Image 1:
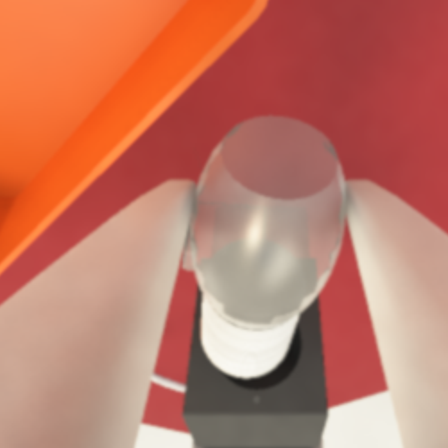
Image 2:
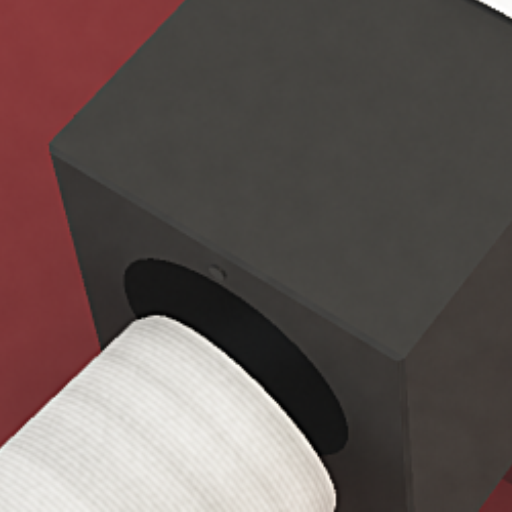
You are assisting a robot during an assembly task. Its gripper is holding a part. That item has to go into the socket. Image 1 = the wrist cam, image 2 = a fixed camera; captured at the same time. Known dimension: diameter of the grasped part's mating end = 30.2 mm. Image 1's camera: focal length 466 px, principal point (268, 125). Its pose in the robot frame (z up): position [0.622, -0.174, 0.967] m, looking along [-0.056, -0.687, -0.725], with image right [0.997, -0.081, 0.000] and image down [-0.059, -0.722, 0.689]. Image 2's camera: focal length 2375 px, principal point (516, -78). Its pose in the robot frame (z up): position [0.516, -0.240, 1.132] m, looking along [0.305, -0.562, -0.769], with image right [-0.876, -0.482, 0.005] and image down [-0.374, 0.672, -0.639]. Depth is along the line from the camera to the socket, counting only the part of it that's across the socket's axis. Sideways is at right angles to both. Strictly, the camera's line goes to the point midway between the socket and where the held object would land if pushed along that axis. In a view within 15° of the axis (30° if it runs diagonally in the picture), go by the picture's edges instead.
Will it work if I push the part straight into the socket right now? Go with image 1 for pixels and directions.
No. Swing the part's rear end 7° left, pivoting on its leading end. Move the part 3.8 mm right and 1.8 mm to the near side. Then slide it straight in.
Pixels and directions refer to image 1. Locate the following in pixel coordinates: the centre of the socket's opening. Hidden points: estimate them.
(257, 341)
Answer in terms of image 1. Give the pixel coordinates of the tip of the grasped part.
(245, 331)
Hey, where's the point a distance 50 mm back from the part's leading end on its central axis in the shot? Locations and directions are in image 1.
(262, 247)
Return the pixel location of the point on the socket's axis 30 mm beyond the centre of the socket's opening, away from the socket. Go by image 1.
(255, 301)
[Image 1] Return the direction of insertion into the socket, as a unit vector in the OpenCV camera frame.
[0.00, 0.72, 0.69]
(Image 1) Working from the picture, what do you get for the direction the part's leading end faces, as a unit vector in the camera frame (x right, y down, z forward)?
[-0.12, 0.75, 0.65]
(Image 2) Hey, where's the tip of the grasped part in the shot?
(238, 414)
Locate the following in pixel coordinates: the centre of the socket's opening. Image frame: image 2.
(234, 358)
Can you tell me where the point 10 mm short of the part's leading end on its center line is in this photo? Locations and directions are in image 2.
(172, 480)
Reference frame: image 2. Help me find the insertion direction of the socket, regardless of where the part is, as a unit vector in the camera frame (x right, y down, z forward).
[0.55, -0.64, 0.54]
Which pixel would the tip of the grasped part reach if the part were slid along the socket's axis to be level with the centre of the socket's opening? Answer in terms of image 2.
(264, 383)
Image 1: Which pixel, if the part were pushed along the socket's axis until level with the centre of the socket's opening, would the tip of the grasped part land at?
(246, 337)
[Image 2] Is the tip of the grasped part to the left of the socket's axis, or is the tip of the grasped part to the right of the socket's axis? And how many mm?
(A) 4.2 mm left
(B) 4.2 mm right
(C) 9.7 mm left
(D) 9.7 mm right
B
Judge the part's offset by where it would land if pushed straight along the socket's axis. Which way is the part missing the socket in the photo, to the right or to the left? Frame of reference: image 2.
It's missing it to the right.
